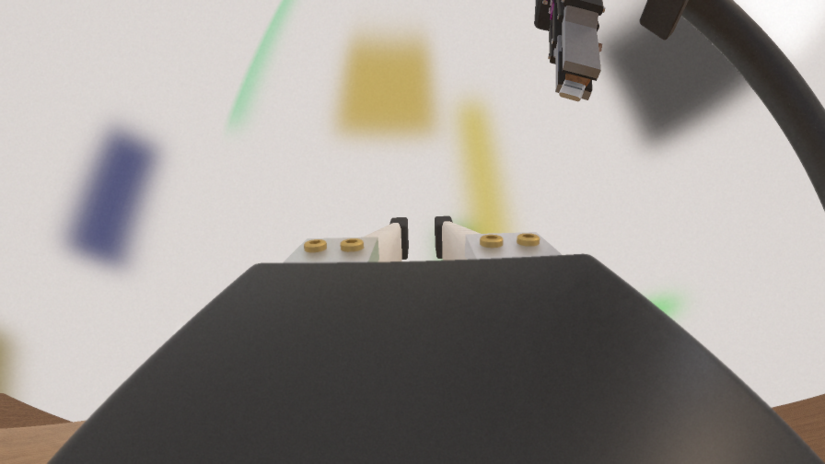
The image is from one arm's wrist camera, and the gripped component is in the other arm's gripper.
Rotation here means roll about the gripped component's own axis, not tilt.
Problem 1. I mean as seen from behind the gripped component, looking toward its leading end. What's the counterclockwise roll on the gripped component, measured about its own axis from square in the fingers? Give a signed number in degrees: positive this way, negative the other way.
-11
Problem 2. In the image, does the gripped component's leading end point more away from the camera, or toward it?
Toward
